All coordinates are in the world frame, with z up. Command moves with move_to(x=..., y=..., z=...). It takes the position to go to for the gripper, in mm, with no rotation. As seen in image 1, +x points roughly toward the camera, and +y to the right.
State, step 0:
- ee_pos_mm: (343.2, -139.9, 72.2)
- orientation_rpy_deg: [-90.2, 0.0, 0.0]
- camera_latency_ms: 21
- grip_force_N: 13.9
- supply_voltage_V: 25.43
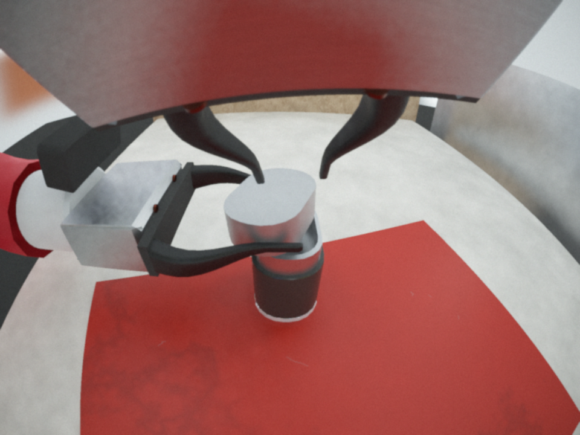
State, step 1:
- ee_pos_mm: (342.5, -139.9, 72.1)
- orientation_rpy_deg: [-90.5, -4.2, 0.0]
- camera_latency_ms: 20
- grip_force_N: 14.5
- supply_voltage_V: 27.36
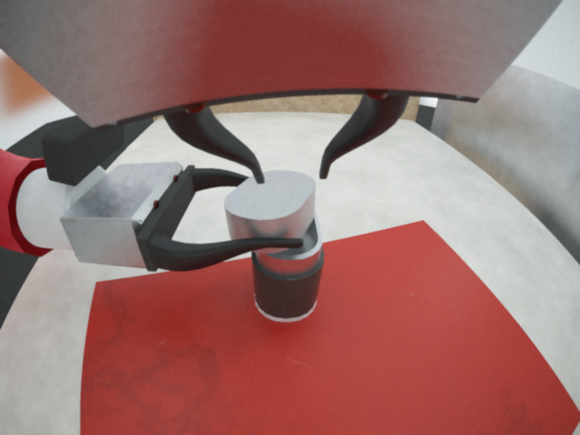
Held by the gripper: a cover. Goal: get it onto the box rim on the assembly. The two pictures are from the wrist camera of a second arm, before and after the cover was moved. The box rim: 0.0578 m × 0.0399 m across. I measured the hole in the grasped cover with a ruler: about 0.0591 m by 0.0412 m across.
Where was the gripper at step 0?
(343.2, -139.9, 72.2)
